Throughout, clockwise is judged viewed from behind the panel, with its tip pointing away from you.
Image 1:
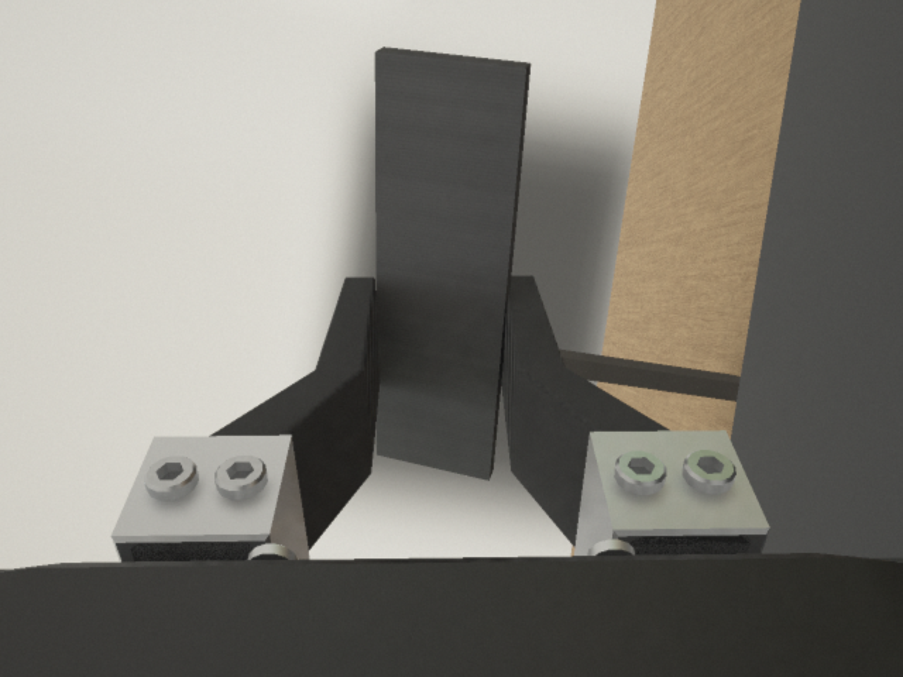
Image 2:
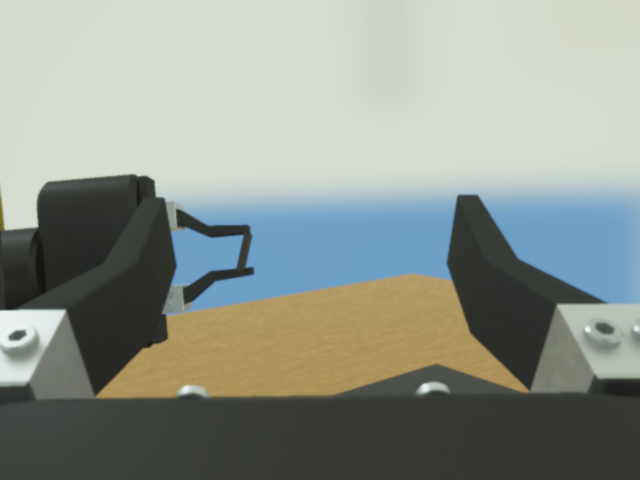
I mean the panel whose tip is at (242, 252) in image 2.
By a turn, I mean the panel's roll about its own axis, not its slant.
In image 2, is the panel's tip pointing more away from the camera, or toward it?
toward

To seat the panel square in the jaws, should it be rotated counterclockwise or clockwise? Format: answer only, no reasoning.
clockwise
